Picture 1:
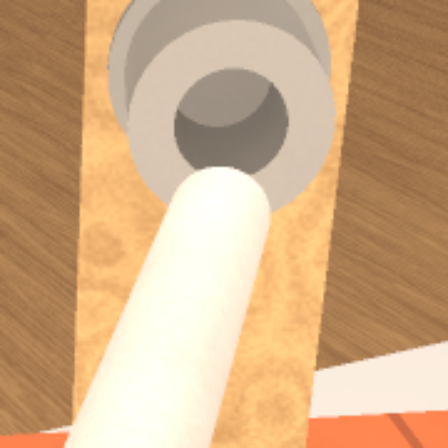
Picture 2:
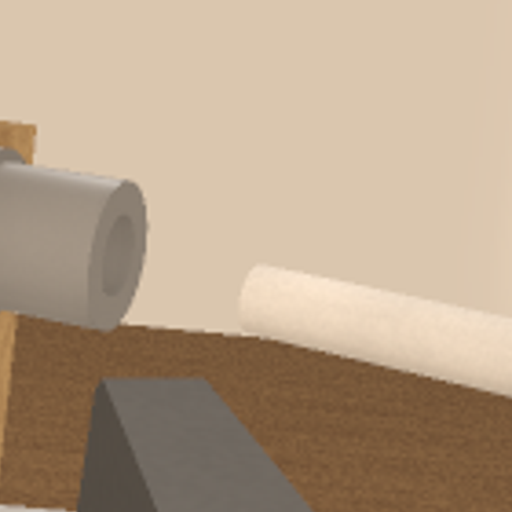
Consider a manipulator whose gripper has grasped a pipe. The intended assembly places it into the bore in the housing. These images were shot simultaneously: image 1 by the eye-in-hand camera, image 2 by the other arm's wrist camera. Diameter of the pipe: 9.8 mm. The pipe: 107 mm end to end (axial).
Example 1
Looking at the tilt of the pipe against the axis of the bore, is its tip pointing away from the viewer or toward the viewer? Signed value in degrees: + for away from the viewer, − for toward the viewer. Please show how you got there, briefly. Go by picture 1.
Tip at (219, 215)
30 mm back along its center line: (176, 339)
If it were straight, that would be at (243, 345)
The difference has a component of 18.5 px toward the viewer
At about 11.12 px/mm, that's 18.5 / 11.12 = 1.7 mm
Its rear end leans asin(1.7 / 30) = 3° that way, so its tip points away from the viewer
=> 3
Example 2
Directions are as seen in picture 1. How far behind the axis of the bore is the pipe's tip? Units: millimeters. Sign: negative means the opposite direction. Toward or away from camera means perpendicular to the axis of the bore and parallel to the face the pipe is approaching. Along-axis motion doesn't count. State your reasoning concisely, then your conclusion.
Picture 1: tip at (219, 215), bore at (230, 125)
Picture 2: tip at (255, 299), bore at (118, 256)
Let g be the gap along the axis, d the offset away from picture 1's camera, and s the offset to the right in picture 1
s ≈ -3.0 mm
In picture 1 it looks 8.1 mm out along the axis: 0.31 g + 0.95 d + 0.03 s = 8.1
In picture 2 it looks 20.2 mm out along the axis: 0.93 g + 0.15 d + 0.32 s = 20.2
Solving: g = 22.5 mm, d = 1.3 mm
=> 1.3
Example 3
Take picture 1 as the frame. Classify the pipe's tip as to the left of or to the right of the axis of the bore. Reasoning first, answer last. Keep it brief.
Tip at (219, 215), bore at (230, 125)
Gap along the axis ≈ 22.4 mm
Pushed straight in, it lands at (206, 143)
Its miss has a component of 27.9 px to the left
Scale that way ≈ 9.33 px/mm
Offset = 27.9 / 9.33 = 3.0 mm
=> Left
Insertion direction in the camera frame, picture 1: [0.05, -0.52, 0.86]
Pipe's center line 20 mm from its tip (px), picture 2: (383, 328)
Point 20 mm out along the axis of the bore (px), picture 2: (246, 279)
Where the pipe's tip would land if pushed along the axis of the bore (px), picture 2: (110, 271)
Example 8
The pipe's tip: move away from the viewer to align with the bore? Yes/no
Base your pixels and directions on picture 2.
Yes
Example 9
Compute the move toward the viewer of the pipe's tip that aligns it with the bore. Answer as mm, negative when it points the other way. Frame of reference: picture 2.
-2.1
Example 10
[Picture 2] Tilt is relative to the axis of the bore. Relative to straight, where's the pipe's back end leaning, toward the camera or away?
It's leaning toward the camera.
